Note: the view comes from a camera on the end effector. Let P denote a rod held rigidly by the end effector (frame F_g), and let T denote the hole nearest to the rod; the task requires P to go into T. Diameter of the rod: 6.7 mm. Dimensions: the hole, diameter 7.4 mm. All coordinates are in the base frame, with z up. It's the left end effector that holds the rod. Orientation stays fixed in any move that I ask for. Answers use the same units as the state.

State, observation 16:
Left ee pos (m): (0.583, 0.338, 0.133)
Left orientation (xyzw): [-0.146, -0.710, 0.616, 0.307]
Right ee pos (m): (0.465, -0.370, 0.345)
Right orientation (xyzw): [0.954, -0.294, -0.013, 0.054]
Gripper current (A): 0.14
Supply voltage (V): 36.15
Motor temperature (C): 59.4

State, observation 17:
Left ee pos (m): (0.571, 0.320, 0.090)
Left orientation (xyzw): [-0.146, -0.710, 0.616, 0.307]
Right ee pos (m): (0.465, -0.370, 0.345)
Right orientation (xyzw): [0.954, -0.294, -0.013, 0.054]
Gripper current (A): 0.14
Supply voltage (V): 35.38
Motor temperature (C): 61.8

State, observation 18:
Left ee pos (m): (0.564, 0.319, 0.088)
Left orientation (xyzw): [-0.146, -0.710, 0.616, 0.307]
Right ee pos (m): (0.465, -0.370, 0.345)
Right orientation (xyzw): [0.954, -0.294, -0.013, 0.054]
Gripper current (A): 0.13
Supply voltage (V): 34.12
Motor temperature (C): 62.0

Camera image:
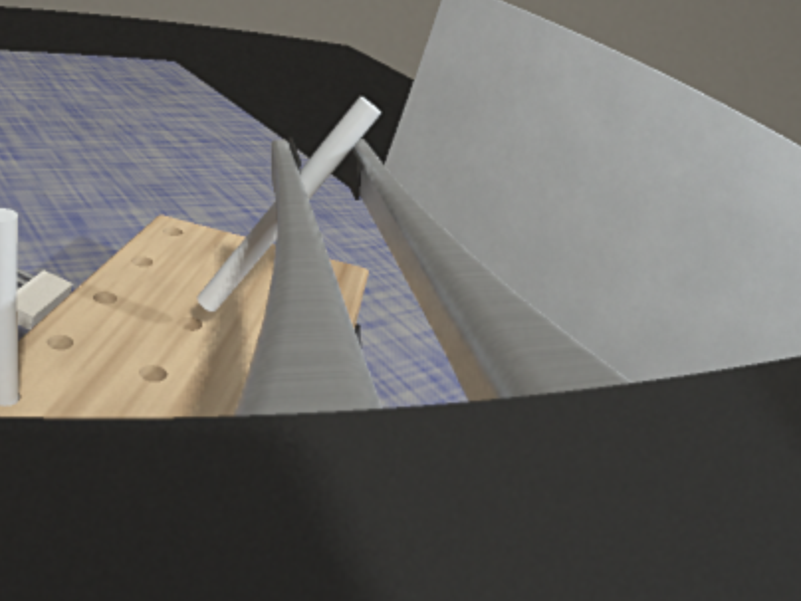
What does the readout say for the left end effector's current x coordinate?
0.564
